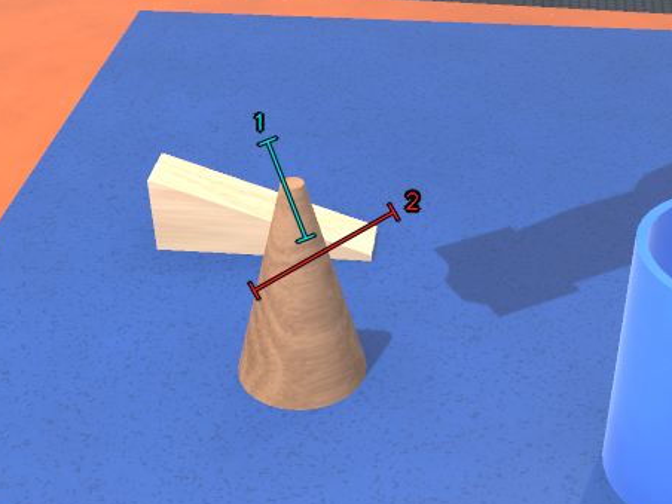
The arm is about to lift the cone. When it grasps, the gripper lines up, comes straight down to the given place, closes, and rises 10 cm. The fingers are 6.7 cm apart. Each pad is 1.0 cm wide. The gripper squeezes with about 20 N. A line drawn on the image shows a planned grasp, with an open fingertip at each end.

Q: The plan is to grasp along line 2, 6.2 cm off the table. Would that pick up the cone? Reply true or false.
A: false
